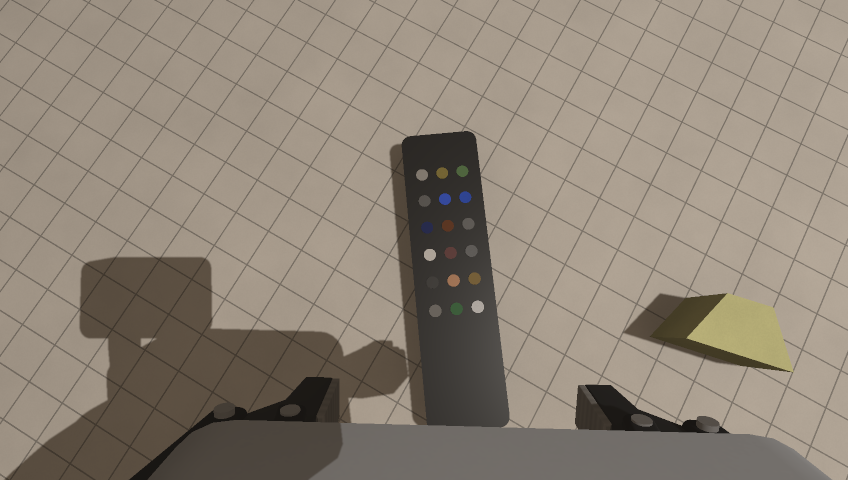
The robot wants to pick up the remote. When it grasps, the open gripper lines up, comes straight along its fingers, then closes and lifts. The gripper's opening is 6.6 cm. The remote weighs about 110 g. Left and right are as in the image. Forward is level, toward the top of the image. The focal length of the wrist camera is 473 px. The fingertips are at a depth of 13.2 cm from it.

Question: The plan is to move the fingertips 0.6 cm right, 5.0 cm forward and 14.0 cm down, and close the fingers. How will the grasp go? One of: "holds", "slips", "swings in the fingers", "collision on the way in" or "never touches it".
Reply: holds
